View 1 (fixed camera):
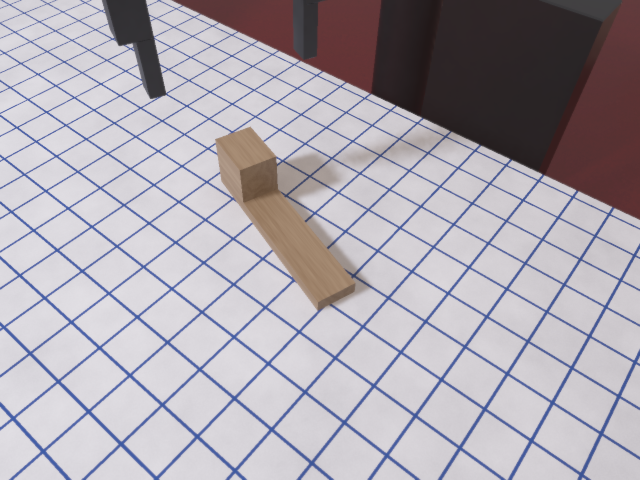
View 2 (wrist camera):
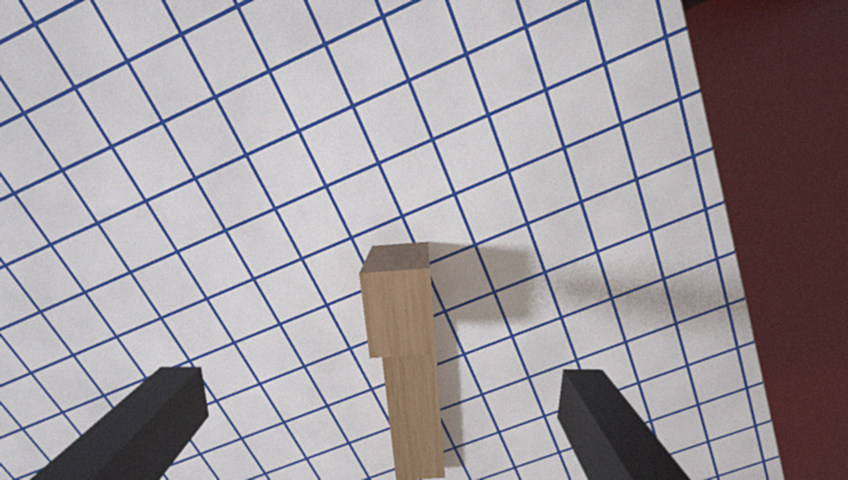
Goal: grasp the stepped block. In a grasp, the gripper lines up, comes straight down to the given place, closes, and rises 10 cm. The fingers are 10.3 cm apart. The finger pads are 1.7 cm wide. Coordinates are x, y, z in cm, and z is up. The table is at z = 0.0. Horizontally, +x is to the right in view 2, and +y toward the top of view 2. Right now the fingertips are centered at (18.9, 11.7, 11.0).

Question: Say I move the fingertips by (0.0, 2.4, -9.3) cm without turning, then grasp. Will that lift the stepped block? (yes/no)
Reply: no

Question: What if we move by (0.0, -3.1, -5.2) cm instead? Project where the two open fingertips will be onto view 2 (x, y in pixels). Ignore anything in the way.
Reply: (282, 374) and (510, 376)

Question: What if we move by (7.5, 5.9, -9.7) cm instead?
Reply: (444, 164) and (646, 166)
